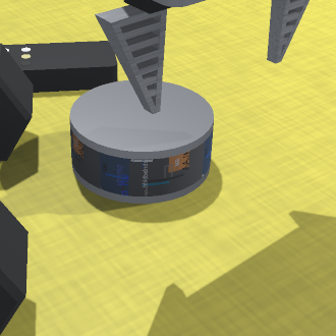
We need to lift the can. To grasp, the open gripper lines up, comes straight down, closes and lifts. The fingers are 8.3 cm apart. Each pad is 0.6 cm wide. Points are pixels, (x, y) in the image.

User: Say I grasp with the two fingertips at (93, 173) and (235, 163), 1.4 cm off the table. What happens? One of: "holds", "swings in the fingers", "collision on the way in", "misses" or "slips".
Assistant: collision on the way in
